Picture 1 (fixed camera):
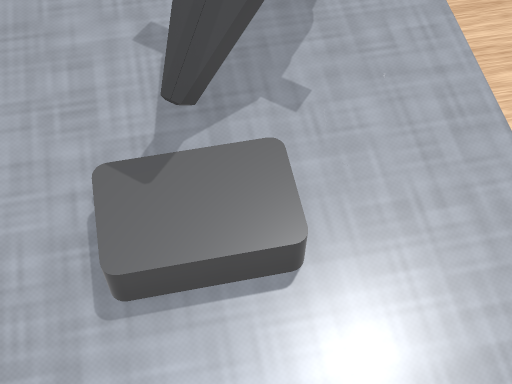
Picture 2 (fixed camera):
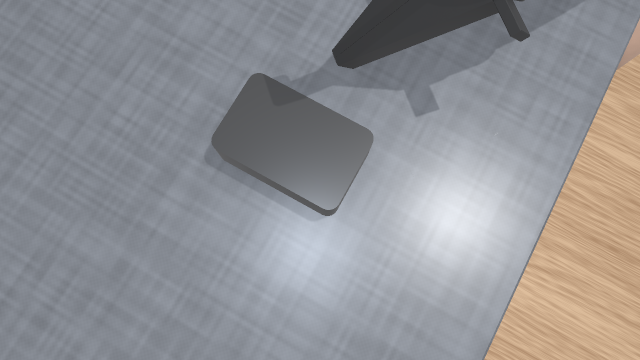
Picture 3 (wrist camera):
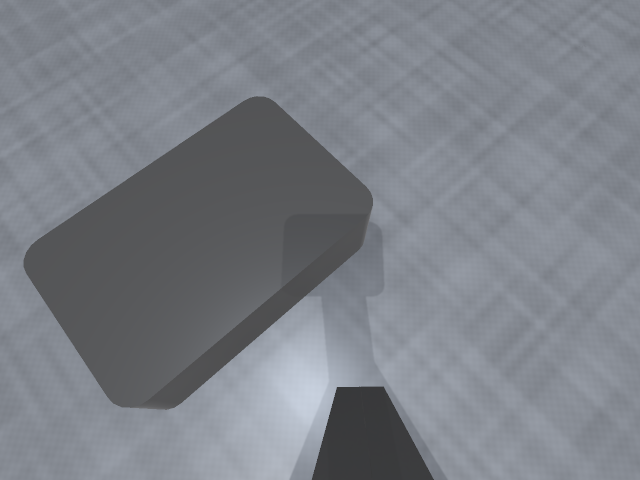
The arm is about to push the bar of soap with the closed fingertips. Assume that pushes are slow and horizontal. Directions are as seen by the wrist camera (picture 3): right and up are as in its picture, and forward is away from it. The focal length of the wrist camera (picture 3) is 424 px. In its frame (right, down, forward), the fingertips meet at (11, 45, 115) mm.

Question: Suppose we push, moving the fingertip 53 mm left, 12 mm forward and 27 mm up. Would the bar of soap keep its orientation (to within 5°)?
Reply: No.

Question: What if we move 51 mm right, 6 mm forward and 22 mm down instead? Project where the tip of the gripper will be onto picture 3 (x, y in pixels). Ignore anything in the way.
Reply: (535, 477)

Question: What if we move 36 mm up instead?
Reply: (358, 273)

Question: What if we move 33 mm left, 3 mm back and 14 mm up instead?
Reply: (236, 358)

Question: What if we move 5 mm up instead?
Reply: (358, 388)

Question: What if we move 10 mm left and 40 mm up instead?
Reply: (321, 259)

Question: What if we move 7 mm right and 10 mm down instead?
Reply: (383, 443)
